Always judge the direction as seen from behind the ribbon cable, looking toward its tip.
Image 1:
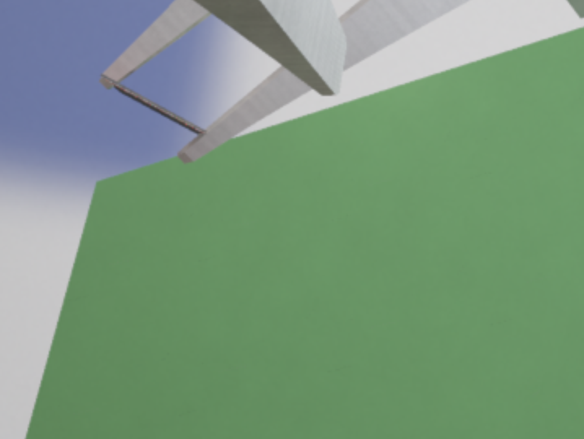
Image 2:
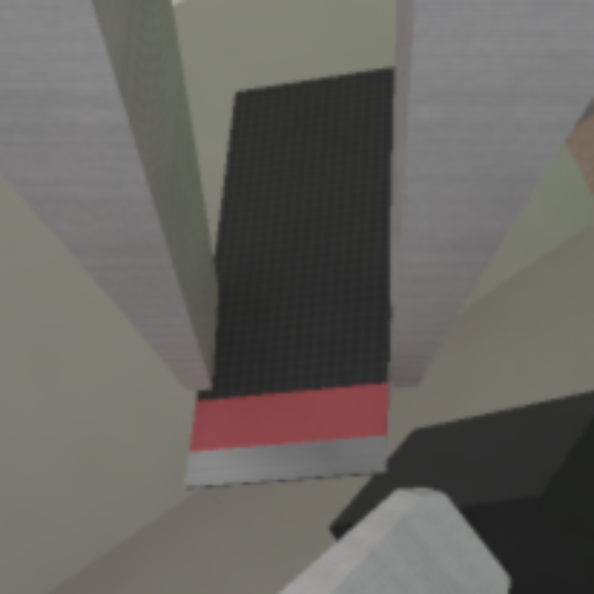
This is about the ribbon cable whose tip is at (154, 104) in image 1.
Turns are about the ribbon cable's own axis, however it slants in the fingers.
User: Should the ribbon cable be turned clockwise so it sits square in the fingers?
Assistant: No
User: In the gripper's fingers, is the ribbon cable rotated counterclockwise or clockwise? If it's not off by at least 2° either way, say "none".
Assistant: Clockwise
